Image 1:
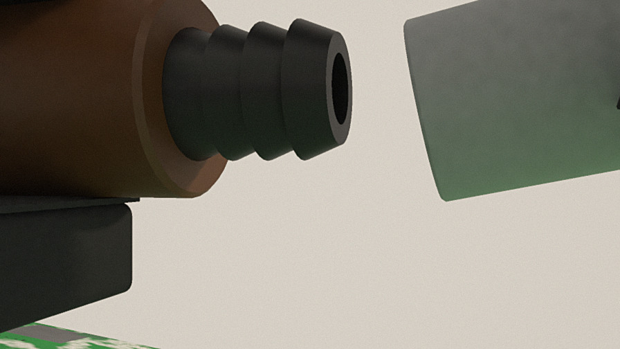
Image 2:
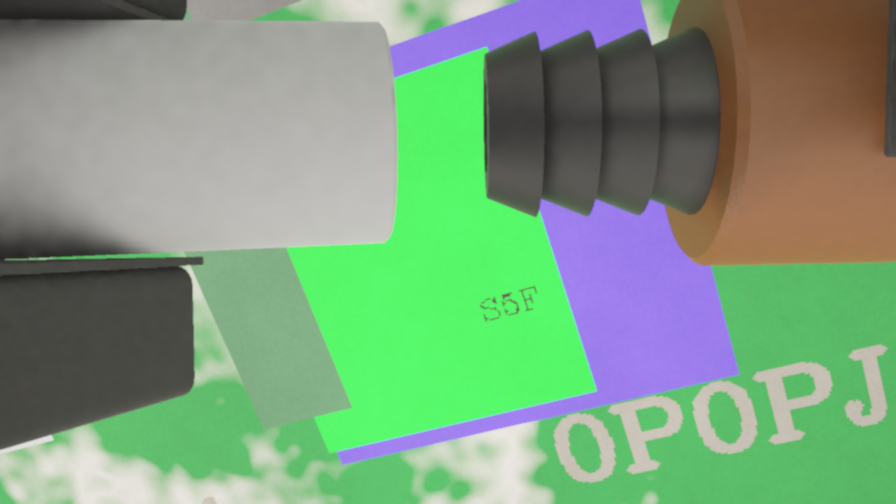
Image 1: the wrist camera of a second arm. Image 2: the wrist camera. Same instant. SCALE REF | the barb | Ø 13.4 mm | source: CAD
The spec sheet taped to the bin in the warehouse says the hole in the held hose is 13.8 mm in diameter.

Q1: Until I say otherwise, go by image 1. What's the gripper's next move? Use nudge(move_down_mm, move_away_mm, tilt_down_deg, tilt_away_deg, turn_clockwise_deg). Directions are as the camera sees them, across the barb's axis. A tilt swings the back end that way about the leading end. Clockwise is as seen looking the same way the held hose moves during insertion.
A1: nudge(-2.4, 0.1, 11, -2, 0)
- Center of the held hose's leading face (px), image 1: [424, 112]
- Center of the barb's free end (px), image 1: [340, 88]
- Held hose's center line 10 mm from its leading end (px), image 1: [541, 85]
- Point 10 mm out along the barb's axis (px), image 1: [450, 84]
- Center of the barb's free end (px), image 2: [485, 126]
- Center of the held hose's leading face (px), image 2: [383, 134]
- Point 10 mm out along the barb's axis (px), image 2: [348, 129]
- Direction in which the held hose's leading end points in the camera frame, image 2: [0.98, -0.05, 0.19]
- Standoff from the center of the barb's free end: 7.7 mm
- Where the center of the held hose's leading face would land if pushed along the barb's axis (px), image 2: [484, 131]
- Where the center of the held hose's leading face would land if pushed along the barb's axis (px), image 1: [341, 114]

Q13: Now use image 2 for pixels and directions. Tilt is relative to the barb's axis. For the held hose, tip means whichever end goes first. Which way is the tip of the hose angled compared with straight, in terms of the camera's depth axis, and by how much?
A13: Away from the camera, 11.6°
